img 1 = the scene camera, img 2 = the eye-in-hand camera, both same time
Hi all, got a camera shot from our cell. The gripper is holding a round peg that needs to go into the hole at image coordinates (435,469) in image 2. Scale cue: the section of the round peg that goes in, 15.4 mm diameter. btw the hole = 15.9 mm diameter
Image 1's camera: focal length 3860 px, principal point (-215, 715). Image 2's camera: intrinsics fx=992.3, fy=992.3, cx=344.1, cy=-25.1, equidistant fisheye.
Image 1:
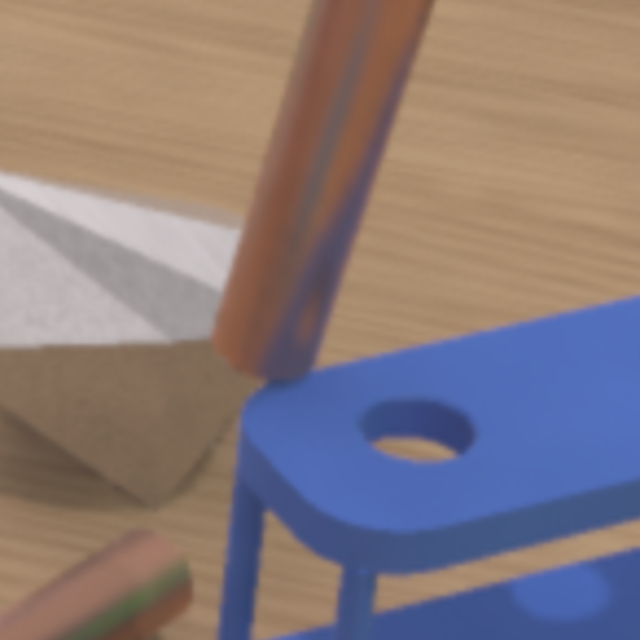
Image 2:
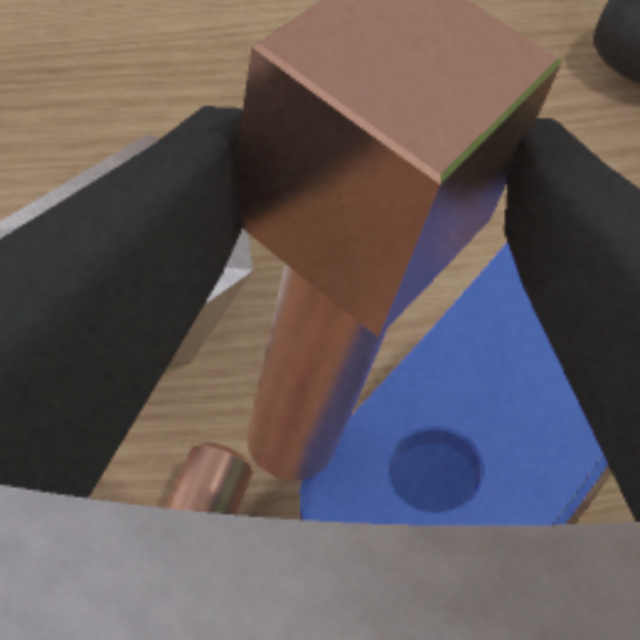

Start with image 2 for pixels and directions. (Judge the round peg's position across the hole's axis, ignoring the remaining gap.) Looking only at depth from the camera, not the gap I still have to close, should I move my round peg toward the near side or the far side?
Toward the near side.
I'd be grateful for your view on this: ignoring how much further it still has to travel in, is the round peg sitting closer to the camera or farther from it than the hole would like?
farther
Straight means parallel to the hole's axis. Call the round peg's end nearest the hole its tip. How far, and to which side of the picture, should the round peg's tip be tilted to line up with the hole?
10° to the right
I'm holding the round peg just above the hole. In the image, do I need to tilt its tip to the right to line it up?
Yes
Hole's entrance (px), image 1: (417, 426)
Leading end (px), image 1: (260, 356)
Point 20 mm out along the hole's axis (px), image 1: (435, 300)
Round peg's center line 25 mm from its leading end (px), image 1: (306, 210)
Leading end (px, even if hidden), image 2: (290, 443)
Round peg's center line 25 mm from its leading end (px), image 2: (310, 382)
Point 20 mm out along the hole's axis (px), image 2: (444, 422)
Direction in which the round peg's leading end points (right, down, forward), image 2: [-0.17, 0.75, 0.64]
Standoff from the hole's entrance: 1.1 mm
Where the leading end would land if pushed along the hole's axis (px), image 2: (290, 446)
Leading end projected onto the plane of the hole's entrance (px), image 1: (259, 363)
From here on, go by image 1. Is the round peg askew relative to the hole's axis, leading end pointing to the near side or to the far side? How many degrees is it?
Far side, 3 deg
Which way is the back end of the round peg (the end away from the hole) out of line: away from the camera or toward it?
Toward it
